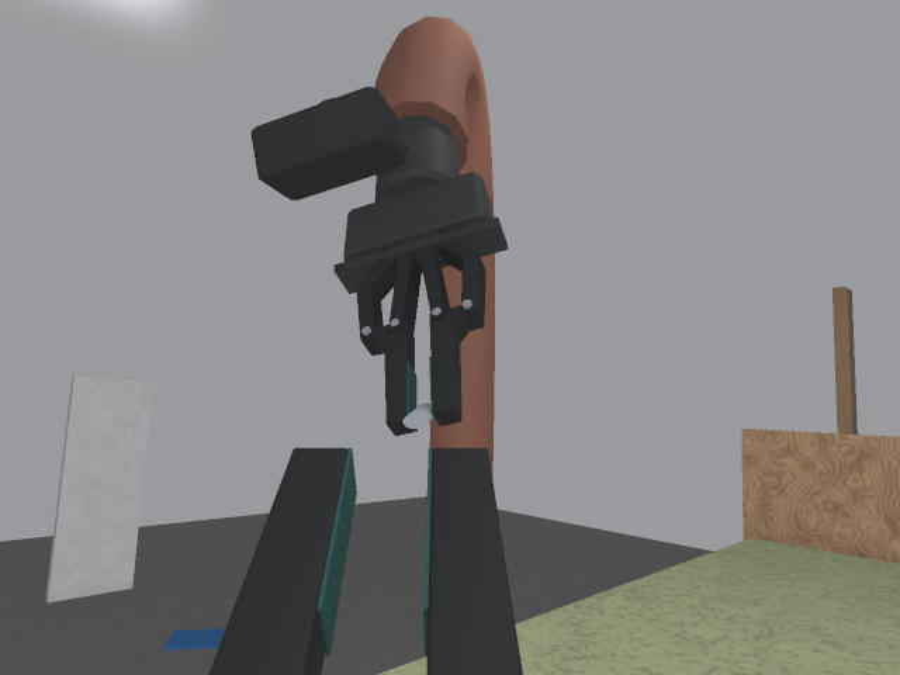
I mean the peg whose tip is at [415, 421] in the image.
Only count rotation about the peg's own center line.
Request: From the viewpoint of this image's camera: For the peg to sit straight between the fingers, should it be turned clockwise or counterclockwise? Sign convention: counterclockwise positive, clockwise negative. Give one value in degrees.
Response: 14.7
